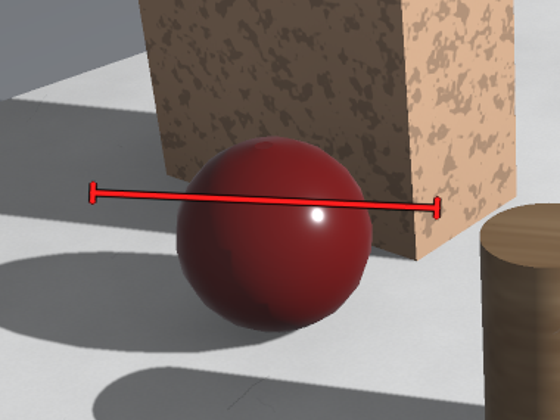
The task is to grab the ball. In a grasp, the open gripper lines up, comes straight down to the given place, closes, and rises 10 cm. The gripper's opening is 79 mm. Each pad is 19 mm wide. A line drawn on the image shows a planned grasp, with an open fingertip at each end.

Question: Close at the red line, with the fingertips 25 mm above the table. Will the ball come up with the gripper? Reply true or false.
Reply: true
